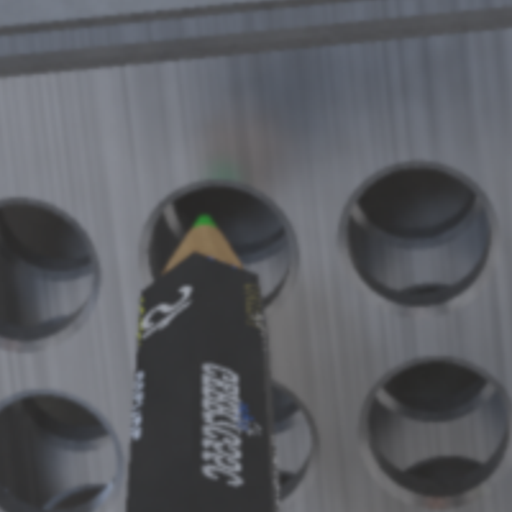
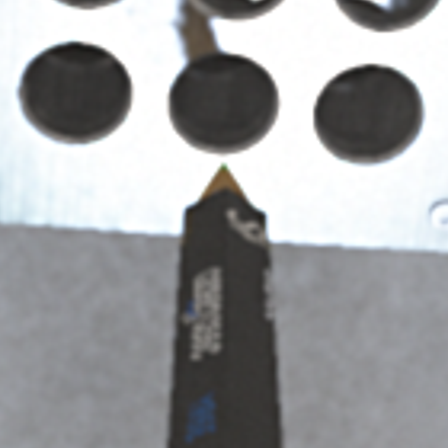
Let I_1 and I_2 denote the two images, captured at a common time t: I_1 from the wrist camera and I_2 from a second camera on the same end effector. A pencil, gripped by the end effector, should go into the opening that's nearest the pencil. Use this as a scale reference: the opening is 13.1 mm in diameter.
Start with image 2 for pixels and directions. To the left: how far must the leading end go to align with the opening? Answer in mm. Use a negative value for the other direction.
-0.9
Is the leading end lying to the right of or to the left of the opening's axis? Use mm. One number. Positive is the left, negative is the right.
0.9
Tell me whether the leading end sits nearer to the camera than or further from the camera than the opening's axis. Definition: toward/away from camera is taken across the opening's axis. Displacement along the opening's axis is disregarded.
Further
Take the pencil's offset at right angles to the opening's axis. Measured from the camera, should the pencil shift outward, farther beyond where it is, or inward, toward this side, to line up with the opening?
Inward
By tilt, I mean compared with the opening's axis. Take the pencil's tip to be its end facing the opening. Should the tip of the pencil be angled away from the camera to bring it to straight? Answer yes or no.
no
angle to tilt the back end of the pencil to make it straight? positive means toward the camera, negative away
-7°
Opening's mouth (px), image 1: (218,257)
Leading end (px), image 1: (204,221)
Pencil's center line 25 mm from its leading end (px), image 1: (204,334)
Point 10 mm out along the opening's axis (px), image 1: (210,289)
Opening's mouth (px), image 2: (223,104)
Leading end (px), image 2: (223,164)
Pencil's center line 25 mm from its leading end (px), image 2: (223,247)
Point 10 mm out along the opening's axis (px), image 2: (227,140)
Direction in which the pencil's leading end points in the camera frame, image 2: [0.00, -0.26, 0.97]
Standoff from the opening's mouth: 6.3 mm
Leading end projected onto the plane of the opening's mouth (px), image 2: (220,141)
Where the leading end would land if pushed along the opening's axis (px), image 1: (210,203)
